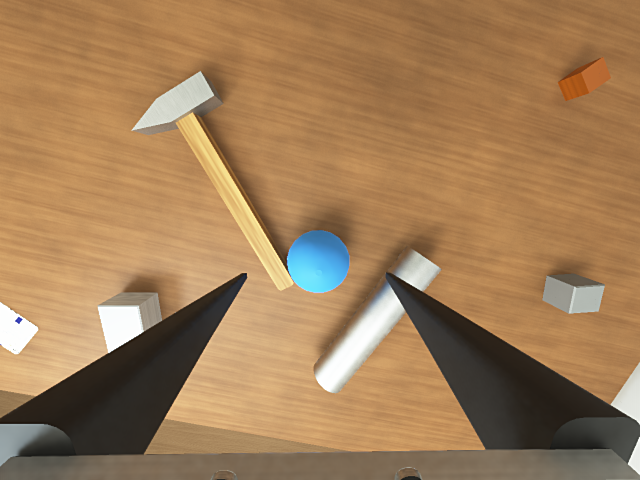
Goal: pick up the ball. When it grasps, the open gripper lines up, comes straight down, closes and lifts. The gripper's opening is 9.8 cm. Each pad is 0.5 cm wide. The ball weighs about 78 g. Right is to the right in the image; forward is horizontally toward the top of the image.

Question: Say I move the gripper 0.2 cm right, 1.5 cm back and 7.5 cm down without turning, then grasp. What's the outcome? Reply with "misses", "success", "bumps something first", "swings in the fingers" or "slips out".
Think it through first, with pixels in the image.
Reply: Open fingertips: (271, 260) and (365, 260)
Their height above the table: 2.6 cm
Way in: clear.
The fingers overlap it by 3.7 cm from their tips.
Width at the pads: 6.2 cm
Once gripped, the pads press on it head-on.
Weight: about 78 g
Center of mass: (318, 261), 0.2 cm horizontally from the middle of where it's gripped
The pads can hold that.
Answer: success

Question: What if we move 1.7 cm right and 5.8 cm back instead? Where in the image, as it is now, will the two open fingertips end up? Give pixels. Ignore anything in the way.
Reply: (275, 346) and (402, 345)

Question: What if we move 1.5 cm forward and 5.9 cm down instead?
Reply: (264, 236) and (368, 236)

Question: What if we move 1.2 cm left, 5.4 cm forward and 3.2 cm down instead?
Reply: (238, 195) and (362, 196)

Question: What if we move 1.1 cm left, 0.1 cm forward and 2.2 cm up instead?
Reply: (218, 288) and (379, 287)

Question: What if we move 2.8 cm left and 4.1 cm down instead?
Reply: (229, 257) and (340, 257)

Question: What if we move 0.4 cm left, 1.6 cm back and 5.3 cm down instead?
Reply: (260, 269) and (364, 269)

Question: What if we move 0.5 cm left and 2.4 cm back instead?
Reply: (242, 306) and (376, 306)

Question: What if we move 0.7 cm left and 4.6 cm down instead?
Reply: (254, 255) and (362, 255)
